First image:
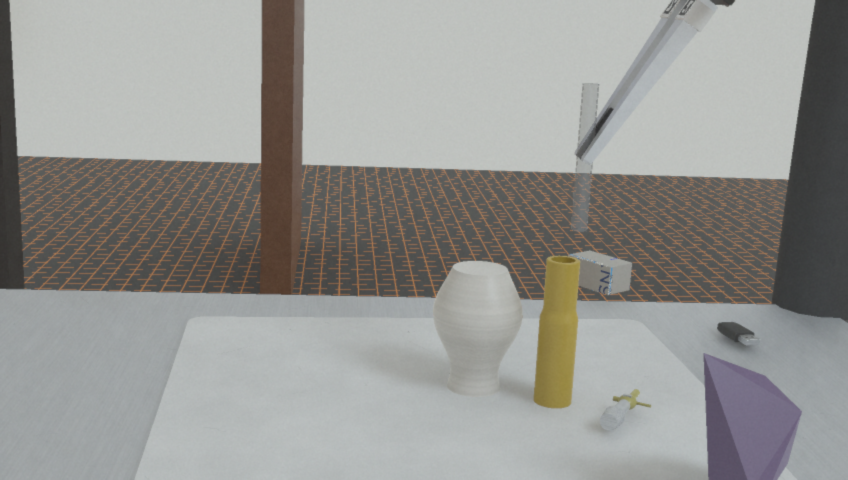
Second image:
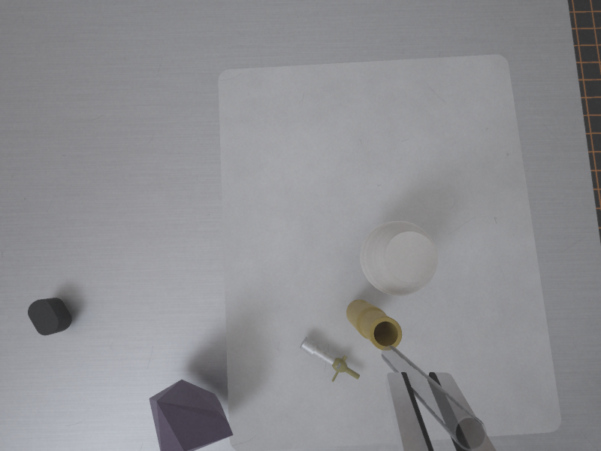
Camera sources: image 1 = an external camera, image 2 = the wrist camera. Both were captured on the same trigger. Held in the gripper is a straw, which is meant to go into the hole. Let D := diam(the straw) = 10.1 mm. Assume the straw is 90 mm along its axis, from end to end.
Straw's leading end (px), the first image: [578, 230]
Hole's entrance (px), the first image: [563, 259]
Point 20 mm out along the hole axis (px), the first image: [565, 228]
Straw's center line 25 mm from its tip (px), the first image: [582, 190]
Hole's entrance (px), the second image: [385, 333]
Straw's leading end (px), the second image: [390, 354]
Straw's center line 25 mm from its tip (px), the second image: [403, 367]
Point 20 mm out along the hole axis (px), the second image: [394, 340]
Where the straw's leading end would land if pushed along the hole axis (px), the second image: [381, 346]
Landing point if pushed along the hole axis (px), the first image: [576, 261]
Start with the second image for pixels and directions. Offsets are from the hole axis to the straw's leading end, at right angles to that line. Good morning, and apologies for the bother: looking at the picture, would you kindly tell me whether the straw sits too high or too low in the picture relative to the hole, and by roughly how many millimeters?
Too low, by 7.6 mm
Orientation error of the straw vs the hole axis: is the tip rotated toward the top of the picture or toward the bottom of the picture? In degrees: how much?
0°
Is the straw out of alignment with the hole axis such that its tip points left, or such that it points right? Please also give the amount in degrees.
0°
